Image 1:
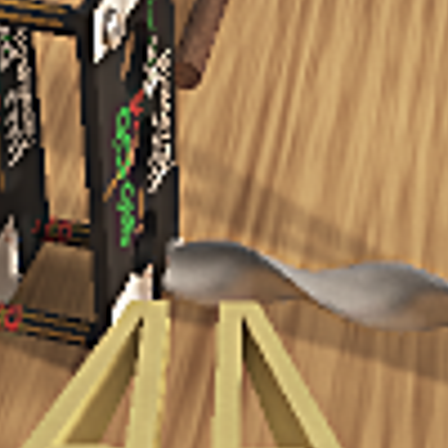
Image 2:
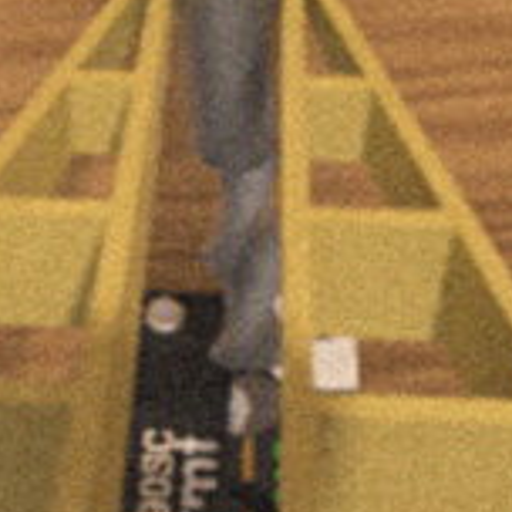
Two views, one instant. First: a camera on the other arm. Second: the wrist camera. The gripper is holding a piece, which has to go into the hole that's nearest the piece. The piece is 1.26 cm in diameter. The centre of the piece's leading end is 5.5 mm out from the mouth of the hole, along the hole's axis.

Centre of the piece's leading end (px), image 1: (173, 267)
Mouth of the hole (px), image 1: (145, 242)
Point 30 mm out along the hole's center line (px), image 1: (302, 273)
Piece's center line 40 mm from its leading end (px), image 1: (387, 296)
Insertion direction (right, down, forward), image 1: [-0.93, -0.20, 0.30]
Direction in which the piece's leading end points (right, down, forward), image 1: [-0.94, -0.14, 0.32]
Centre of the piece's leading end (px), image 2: (247, 355)
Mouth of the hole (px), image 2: (244, 396)
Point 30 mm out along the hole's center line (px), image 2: (244, 295)
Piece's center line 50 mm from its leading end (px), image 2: (238, 184)
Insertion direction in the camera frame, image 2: [0.05, 0.71, 0.70]
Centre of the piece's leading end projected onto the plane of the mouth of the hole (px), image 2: (247, 372)
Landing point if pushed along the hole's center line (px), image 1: (145, 261)

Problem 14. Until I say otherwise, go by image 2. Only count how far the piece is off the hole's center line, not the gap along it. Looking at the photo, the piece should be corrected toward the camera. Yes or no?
Yes

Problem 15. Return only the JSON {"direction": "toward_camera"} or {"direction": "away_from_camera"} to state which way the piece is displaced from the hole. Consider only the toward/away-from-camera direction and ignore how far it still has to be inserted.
{"direction": "away_from_camera"}

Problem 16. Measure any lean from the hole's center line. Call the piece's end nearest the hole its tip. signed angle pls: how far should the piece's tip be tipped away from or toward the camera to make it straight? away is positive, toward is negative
-3.4°

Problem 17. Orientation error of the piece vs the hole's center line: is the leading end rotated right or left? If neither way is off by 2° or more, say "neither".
neither

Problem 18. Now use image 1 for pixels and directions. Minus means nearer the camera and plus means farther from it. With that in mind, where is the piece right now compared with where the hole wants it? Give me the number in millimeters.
+2.6 mm
